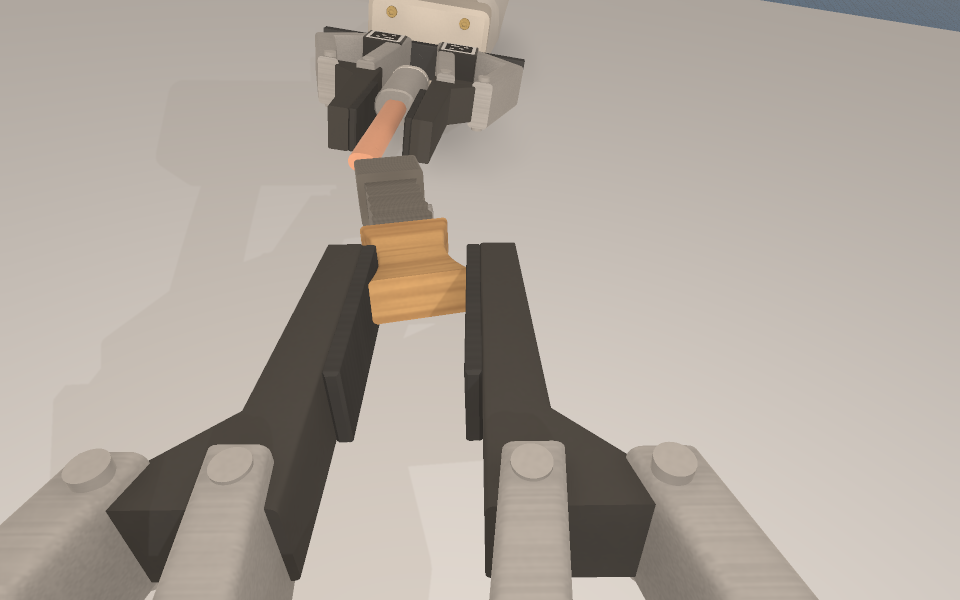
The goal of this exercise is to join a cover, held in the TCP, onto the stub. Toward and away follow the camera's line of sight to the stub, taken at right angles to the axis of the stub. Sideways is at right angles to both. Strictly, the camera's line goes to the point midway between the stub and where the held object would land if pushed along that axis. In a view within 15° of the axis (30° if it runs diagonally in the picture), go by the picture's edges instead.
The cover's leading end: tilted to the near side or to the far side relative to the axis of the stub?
far side
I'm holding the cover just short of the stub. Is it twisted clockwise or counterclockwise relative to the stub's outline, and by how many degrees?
Counterclockwise, 9 degrees.
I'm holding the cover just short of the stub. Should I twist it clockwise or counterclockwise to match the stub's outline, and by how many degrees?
Clockwise, 9 degrees.
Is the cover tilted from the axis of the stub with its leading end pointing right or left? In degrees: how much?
left, 12°
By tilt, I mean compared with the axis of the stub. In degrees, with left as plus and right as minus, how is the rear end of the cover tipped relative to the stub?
-12°
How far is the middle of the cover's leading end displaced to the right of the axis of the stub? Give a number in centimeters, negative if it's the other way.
+0.84
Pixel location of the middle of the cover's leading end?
[387, 182]
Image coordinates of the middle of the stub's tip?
[362, 162]
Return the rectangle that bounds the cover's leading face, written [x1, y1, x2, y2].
[353, 154, 418, 209]
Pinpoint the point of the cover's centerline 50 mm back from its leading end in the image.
[412, 264]
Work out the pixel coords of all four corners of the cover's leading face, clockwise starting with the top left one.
[353, 159], [415, 154], [418, 203], [359, 209]
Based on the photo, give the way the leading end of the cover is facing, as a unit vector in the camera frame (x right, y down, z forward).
[-0.24, -0.49, 0.84]
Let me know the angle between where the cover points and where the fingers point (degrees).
14°
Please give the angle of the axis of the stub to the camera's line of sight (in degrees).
26°
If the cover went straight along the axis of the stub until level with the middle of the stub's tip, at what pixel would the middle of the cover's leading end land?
[394, 167]
